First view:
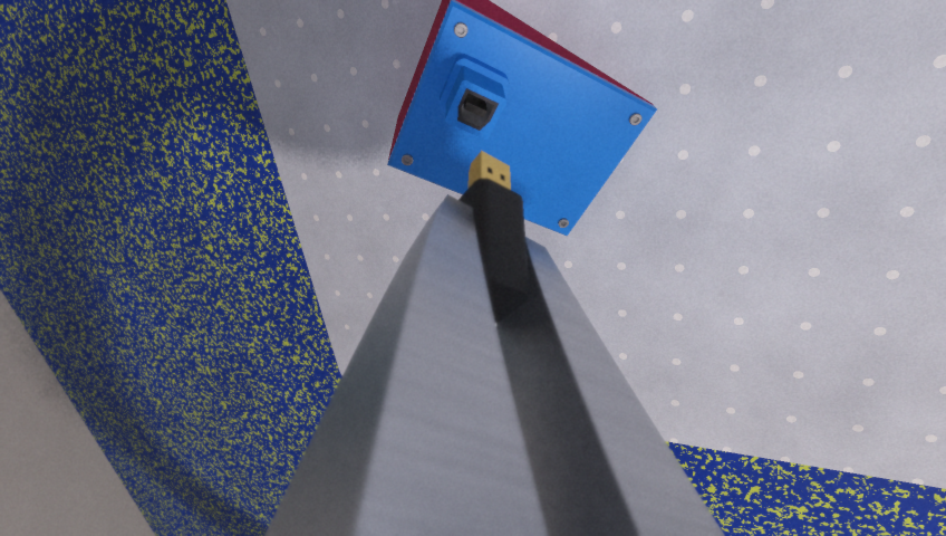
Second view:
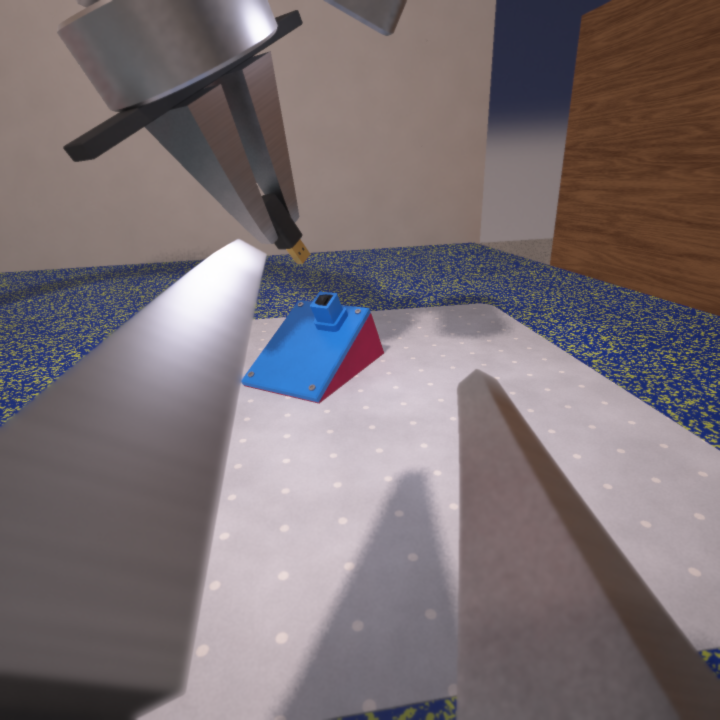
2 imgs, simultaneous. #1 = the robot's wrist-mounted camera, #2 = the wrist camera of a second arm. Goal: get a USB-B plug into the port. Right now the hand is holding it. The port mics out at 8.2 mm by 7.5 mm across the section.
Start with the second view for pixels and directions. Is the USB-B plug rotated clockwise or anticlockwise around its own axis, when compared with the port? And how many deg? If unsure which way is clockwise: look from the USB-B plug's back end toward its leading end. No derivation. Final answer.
clockwise, 8°

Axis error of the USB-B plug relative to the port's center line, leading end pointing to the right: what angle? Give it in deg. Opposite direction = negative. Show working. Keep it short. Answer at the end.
Leading end at [302, 259]
30 mm back along its center line: [271, 214]
If it were straight, that would be at [282, 211]
The difference has a component of 11.6 px to the left
At about 1.94 px/mm, that's 11.6 / 1.94 = 6.0 mm
Its back end leans asin(6.0 / 30) = 12° that way, so its leading end points to the right
So: 12

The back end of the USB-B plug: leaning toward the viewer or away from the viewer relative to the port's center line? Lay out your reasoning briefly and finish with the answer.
If it were straight, the USB-B plug would be seen about 59° from end-on
It's seen about 66° from end-on
Its back end leans 66 - 59 = 7° away from the viewer, so its leading end points toward the viewer
So: away

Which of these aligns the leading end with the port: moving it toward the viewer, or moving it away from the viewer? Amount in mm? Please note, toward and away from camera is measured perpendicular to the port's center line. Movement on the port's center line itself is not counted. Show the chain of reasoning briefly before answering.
The second view: leading end at [302, 259], port at [323, 299]
The first view: leading end at [486, 167], port at [475, 111]
Let g be the gap along the axis, d the offset away from the second view's camera, and s the offset to the right in the second view
s ≈ -2.0 mm
In the second view it looks 25.1 mm out along the axis: 0.8 g + 0.59 d = 25.1
In the first view it looks 1.4 mm across the axis (right is positive): -0.98 d - 0.2 s = 1.4
Solving: g = 32.1 mm, d = -1.0 mm
So: away, 1.0 mm

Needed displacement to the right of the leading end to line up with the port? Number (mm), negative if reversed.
2.0

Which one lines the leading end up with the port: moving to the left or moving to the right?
right

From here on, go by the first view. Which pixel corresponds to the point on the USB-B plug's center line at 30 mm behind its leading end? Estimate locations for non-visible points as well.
[487, 267]

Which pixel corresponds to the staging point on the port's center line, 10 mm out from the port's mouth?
[476, 124]

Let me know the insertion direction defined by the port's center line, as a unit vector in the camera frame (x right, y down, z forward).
[-0.04, -0.63, 0.77]

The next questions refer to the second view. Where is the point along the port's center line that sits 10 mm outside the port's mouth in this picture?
[318, 287]

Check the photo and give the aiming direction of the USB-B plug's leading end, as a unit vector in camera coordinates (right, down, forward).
[0.45, 0.62, 0.64]

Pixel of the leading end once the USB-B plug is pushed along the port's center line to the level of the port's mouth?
[320, 301]

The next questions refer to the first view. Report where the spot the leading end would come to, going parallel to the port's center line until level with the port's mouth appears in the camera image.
[480, 116]
